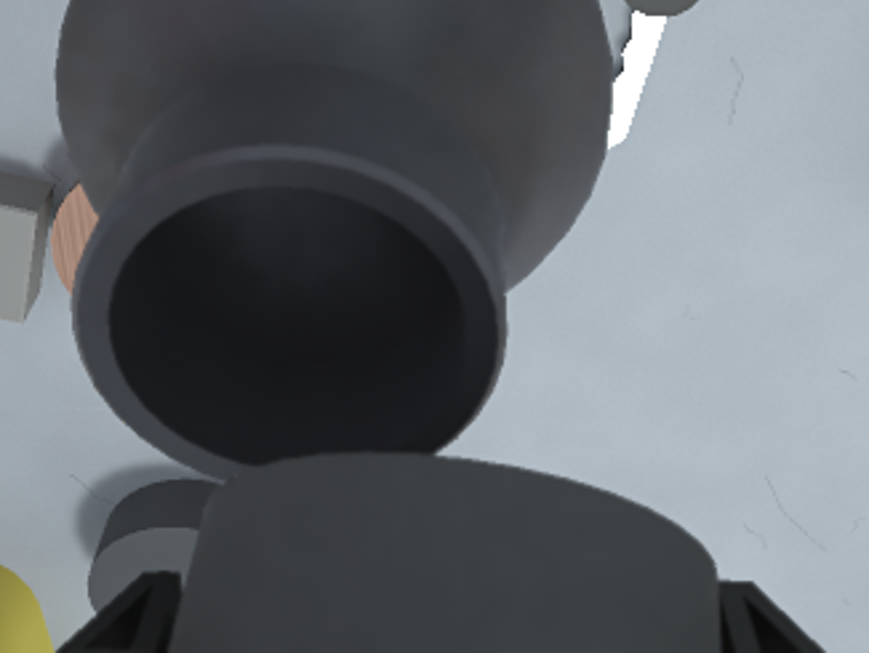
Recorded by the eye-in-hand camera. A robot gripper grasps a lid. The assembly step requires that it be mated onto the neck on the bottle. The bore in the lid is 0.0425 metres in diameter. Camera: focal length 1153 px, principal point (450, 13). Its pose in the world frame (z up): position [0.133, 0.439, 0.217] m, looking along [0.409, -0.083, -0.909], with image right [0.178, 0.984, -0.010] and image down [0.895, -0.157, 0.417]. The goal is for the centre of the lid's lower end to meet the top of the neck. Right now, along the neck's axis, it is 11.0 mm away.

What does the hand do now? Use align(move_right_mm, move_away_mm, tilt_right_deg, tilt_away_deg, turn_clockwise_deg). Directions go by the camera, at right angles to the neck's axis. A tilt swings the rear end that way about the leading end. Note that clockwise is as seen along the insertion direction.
align(-17.7, -14.0, 4, -24, 0)
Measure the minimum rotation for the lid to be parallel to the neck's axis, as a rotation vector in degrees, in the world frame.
[-10, -22, 0]
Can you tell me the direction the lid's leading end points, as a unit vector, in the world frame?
[-0.37, 0.17, -0.91]
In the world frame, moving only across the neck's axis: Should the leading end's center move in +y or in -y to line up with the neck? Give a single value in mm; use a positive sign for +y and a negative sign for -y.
-13.2
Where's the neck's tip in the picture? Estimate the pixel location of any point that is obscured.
(288, 338)
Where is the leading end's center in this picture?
(456, 553)
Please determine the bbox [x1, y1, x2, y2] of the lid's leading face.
[206, 450, 715, 629]
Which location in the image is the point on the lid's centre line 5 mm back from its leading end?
(450, 612)
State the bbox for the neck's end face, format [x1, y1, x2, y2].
[77, 158, 498, 492]
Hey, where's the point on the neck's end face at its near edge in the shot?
(298, 159)
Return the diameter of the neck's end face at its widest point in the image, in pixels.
422 px
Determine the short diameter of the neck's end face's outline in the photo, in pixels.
330 px
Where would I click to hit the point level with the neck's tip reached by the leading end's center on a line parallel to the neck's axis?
(457, 462)
